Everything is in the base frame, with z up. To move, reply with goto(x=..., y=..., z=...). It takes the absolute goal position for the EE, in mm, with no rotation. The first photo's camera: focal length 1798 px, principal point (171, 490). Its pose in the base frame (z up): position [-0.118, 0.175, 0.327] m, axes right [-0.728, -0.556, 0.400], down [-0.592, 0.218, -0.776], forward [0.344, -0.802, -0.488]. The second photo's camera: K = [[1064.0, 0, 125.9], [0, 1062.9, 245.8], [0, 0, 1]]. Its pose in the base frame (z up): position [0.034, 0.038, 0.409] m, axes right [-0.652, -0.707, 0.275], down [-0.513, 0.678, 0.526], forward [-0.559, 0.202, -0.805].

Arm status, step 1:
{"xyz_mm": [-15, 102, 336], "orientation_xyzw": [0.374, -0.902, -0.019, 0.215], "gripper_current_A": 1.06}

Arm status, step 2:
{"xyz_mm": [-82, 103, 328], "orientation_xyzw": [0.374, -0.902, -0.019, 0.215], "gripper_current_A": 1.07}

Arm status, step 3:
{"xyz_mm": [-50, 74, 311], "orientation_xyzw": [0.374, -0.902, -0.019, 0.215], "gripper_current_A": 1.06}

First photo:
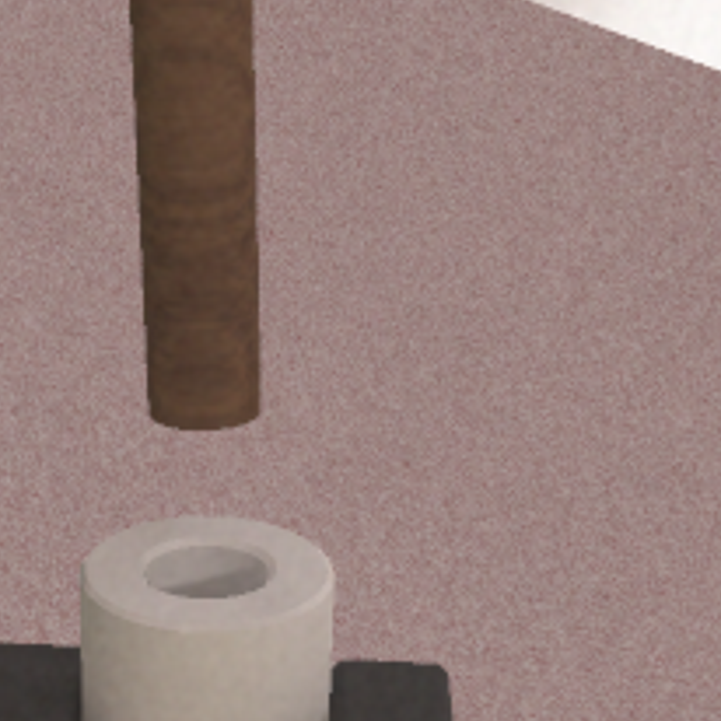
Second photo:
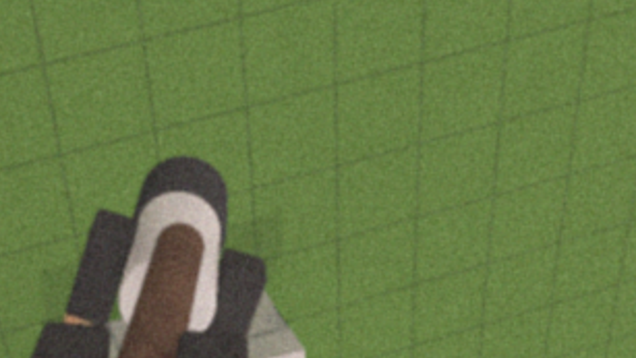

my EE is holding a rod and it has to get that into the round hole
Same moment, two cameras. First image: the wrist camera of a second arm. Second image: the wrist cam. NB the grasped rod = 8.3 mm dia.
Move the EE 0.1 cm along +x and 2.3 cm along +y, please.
goto(x=-49, y=97, z=311)

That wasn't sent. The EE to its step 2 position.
goto(x=-82, y=103, z=328)
